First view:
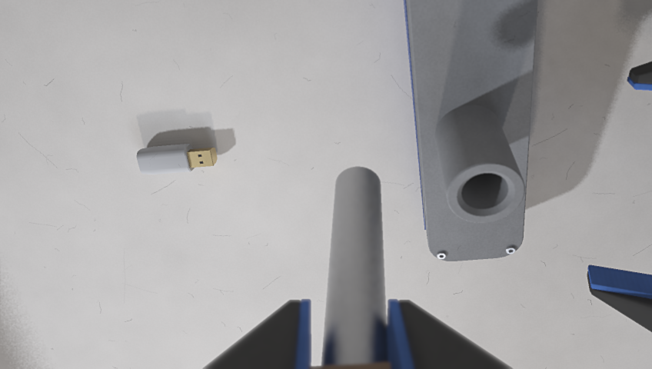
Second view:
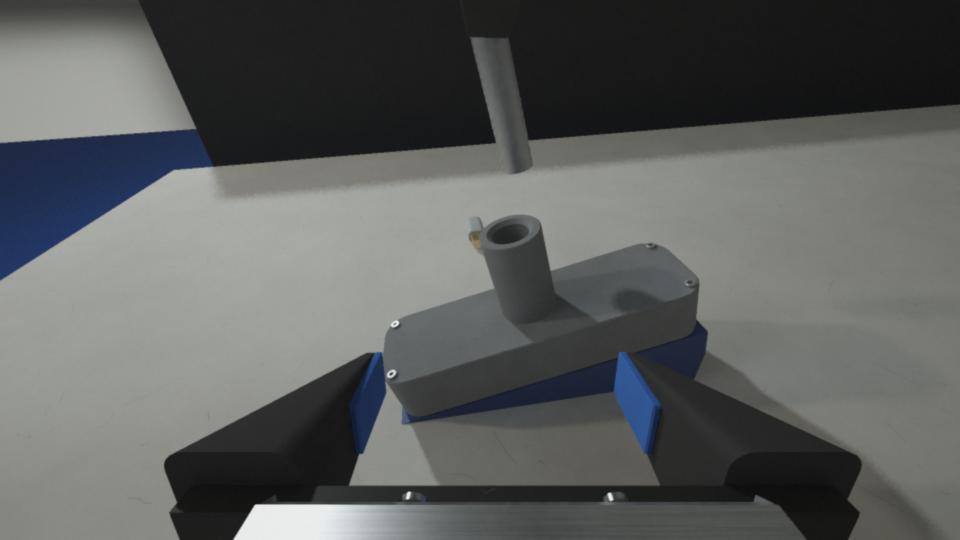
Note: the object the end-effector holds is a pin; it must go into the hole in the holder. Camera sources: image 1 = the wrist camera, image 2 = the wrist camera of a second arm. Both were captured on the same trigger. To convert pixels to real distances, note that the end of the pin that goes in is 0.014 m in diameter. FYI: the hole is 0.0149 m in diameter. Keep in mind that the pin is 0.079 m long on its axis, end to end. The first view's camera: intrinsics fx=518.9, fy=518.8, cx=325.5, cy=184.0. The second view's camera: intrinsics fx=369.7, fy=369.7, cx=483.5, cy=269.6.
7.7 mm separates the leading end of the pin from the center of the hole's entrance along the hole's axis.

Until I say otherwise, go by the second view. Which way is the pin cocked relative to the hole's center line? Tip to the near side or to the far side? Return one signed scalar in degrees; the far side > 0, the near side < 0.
0

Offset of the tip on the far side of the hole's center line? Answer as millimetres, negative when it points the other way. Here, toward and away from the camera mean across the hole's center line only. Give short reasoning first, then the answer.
The second view: tip at (517, 167), hole at (509, 230)
The first view: tip at (358, 185), hole at (485, 194)
Let g be the gap along the axis, d the offset away from the second view's camera, and s the offset to the right in the second view
s ≈ 9.6 mm
In the second view it looks 27.0 mm out along the axis: 0.87 g + 0.5 d - 0.02 s = 27.0
In the first view it looks -35.5 mm across the axis (right is positive): -0.94 d + 0.33 s = -35.5
Solving: g = 7.6 mm, d = 41.1 mm
Answer: 41.1

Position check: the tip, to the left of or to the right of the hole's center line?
right
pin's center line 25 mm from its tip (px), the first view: (357, 240)
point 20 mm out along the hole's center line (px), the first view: (497, 235)
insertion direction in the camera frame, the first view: [0.07, -0.59, 0.80]
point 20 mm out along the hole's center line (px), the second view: (496, 183)
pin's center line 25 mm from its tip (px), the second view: (505, 111)
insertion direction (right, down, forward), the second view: [0.26, 0.78, 0.57]
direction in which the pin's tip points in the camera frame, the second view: [0.26, 0.77, 0.58]
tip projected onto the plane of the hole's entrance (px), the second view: (521, 182)
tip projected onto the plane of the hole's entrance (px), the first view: (358, 170)

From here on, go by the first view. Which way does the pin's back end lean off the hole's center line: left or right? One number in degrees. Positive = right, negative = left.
0
